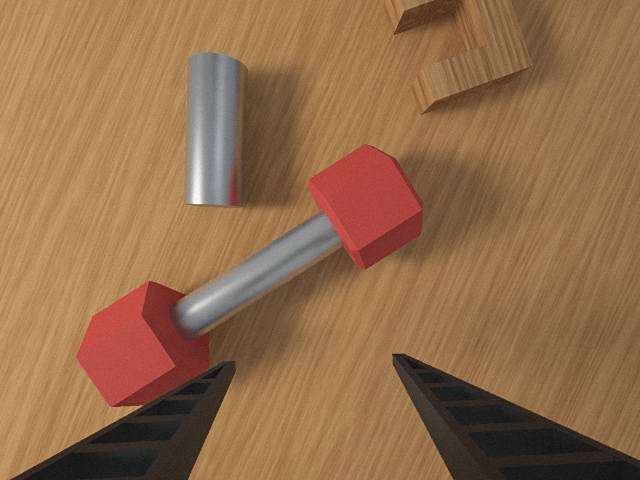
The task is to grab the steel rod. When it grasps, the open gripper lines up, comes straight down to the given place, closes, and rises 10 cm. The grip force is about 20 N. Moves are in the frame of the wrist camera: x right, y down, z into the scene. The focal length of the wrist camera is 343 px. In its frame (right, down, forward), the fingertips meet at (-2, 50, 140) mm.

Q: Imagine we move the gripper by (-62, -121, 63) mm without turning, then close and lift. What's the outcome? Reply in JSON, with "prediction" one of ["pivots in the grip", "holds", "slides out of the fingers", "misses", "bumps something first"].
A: {"prediction": "holds"}

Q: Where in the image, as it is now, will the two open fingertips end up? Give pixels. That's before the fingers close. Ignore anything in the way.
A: (157, 122) and (266, 119)
